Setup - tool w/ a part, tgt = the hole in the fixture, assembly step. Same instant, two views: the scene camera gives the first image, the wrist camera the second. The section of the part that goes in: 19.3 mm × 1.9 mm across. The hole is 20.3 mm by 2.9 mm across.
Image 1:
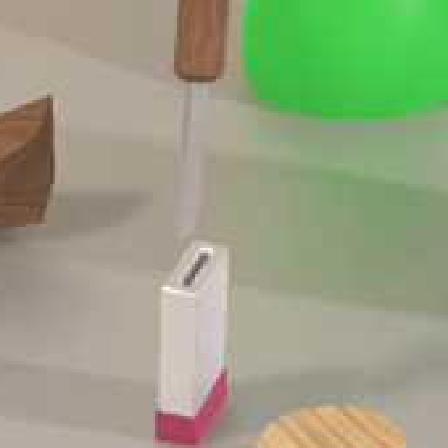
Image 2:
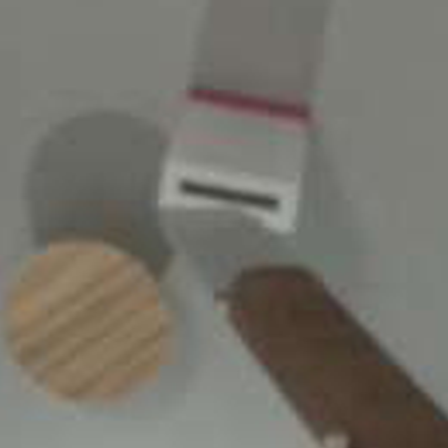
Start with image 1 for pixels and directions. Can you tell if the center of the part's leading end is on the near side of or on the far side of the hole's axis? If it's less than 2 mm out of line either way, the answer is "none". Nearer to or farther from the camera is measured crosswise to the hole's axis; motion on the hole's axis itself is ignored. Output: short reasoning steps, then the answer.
Image 1: tip at (186,235), hole at (195,266)
Image 2: tip at (198,208), hole at (229,196)
Let g be the gap along the axis, d the offset away from image 1's camera, and s the offset to the right in image 1
s ≈ -2.9 mm
In image 1 it looks 8.6 mm out along the axis: 0.86 g + 0.52 d = 8.6
In image 2 it looks -5.3 mm across the axis (right is positive): 0.94 d + 0.34 s = -5.3
Solving: g = 12.8 mm, d = -4.6 mm
Answer: Near side
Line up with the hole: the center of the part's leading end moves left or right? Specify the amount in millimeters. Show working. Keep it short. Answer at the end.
Tip at (186,235), hole at (195,266)
Gap along the axis ≈ 12.9 mm
Pushed straight in, it lands at (185,275)
Its miss has a component of 10.4 px left
Scale that way ≈ 3.56 px/mm
Offset = 10.4 / 3.56 = 2.9 mm
Answer: Right, 2.9 mm
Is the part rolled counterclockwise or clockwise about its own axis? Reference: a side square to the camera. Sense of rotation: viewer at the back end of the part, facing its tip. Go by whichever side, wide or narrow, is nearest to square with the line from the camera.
Clockwise
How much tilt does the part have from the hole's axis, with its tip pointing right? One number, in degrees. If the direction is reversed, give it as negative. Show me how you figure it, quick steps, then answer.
Tip at (186,235)
50 mm back along its center line: (200,52)
If it were straight, that would be at (191,70)
The difference has a component of 8.4 px right
At about 3.75 px/mm, that's 8.4 / 3.75 = 2.2 mm
Its back end leans asin(2.2 / 50) = 3° that way, so its tip points left
Answer: -3
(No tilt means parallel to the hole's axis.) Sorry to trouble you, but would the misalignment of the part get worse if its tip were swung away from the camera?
No
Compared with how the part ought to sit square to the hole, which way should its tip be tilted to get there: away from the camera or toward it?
Away from the camera
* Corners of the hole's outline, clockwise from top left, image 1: (202,248), (211,250), (188,285), (179,283)
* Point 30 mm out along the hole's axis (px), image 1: (198,172)
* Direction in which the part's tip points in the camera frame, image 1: [-0.09, 0.96, 0.26]
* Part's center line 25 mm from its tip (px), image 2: (237,256)
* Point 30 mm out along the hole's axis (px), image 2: (216,255)
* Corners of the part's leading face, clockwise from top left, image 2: (161,206), (235,206), (235,211), (160,211)
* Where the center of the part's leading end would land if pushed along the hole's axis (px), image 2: (204,185)
